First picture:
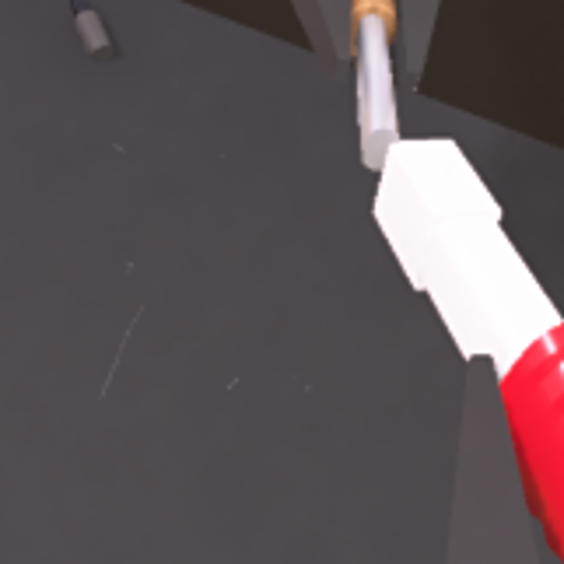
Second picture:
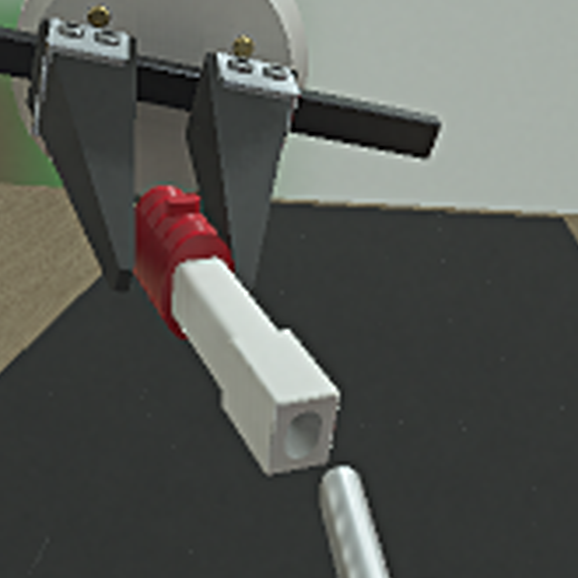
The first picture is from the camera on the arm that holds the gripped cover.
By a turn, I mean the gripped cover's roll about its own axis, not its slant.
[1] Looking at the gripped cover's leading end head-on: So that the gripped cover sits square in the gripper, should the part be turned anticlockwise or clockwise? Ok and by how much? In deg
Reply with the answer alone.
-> clockwise, 10 deg
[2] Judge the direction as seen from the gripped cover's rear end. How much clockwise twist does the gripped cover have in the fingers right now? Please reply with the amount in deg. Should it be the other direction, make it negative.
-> 10
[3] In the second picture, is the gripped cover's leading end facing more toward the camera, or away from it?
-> toward
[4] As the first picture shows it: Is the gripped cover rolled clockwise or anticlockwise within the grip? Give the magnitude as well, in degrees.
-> clockwise, 10 deg
